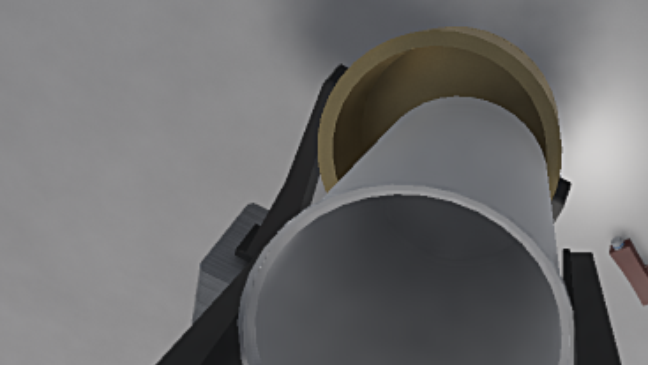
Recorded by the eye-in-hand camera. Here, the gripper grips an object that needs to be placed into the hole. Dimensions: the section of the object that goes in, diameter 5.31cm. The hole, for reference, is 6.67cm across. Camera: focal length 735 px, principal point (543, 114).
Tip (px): (460, 181)
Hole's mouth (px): (439, 153)
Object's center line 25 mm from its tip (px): (450, 211)
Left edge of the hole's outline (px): (332, 153)
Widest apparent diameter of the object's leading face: 174 px
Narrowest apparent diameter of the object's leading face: 163 px
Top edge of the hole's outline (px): (437, 46)
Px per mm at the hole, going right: 3.2
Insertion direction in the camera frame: [0.00, -0.15, 0.99]
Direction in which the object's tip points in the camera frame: [0.00, -0.24, 0.97]
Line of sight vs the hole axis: 13.9°

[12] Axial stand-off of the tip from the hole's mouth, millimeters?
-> Unclear from nearly end-on: probably 0 to 16 mm. A side view would settle it.
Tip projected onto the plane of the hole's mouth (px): (462, 177)

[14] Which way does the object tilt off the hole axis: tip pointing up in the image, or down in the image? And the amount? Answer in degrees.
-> 5.7° up

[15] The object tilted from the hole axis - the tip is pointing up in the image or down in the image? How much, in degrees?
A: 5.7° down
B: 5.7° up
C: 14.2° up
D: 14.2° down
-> B

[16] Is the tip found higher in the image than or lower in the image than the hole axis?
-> Lower

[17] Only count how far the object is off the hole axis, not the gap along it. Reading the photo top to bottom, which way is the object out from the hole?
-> Toward the bottom
